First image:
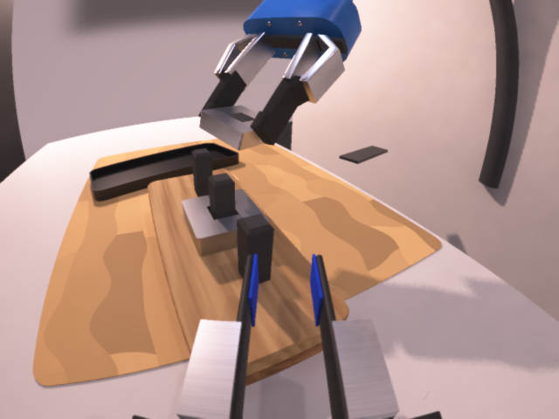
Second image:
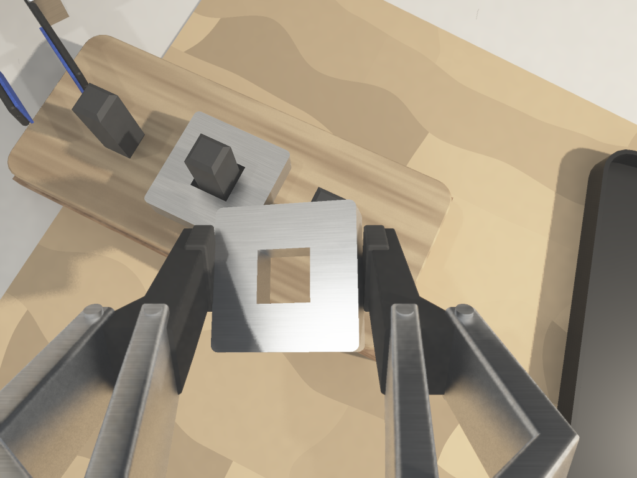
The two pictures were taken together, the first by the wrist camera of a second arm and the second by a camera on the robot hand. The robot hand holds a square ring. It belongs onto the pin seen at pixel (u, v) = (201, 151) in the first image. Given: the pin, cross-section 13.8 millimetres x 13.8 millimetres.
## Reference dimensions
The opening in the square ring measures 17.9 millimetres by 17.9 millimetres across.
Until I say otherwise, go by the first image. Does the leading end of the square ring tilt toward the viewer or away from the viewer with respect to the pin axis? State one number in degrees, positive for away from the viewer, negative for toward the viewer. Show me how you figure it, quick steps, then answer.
If it were straight, the square ring would be seen about 74° from end-on
It's seen about 68° from end-on
Its tail end leans 74 - 68 = 6° toward the viewer, so its leading end points away from the viewer
So: 6

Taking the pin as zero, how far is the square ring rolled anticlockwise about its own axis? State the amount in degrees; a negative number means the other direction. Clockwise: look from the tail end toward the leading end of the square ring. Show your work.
Across its leading end, its midline runs from (219, 122) to (259, 145)
Matched to the pin, that would run from (229, 122) to (248, 146)
So it's rolled about 26° anticlockwise
So: 26

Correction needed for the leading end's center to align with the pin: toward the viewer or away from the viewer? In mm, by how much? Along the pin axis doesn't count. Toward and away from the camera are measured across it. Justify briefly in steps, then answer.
The first image: leading end at (238, 133), pin at (201, 151)
The second image: leading end at (294, 281), pin at (326, 207)
Let g be the gap along the axis, d the offset away from the first image's camera, and s the offset to the right in the first image
s ≈ 30.6 mm
In the first image it looks 13.2 mm out along the axis: 0.94 g + 0.34 d - 0.02 s = 13.2
In the second image it looks -10.0 mm across the axis (right is positive): 0.77 d - 0.64 s = -10.0
Solving: g = 10.2 mm, d = 12.4 mm
So: Toward, 12.4 mm

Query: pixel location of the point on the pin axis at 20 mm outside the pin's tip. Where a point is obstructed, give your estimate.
(200, 127)

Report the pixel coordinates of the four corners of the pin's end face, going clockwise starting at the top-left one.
(194, 150), (205, 148), (208, 152), (196, 153)

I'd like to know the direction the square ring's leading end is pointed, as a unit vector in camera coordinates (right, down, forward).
[-0.27, 0.77, 0.58]

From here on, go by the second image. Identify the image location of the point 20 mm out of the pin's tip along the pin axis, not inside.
(327, 188)

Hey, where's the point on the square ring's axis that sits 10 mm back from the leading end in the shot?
(287, 277)

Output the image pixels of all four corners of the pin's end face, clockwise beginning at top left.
(320, 191), (343, 201), (332, 223), (309, 212)

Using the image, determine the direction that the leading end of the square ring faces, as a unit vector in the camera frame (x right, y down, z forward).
[0.21, 0.21, 0.96]

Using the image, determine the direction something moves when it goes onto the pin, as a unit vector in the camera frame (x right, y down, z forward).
[0.00, 0.26, 0.96]

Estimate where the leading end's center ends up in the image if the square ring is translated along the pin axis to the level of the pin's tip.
(295, 286)

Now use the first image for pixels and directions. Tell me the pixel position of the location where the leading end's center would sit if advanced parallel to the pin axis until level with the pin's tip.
(237, 144)
